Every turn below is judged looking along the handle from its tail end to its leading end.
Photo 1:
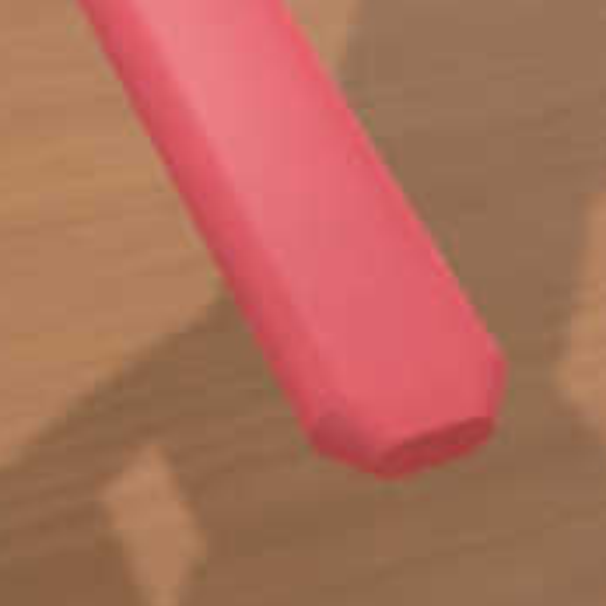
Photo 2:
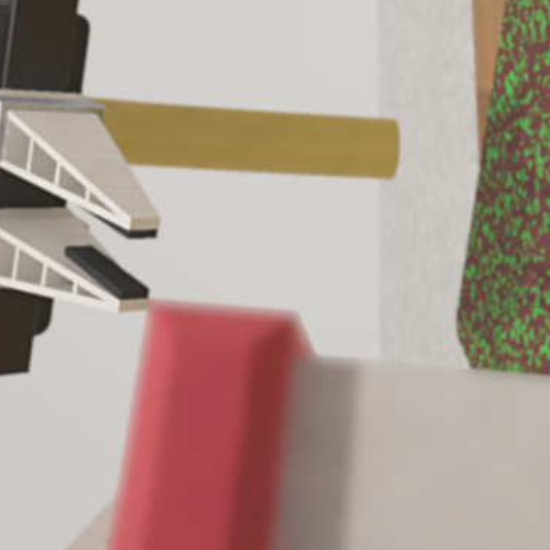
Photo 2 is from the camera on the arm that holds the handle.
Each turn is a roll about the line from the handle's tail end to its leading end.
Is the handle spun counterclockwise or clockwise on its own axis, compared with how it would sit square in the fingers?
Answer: clockwise
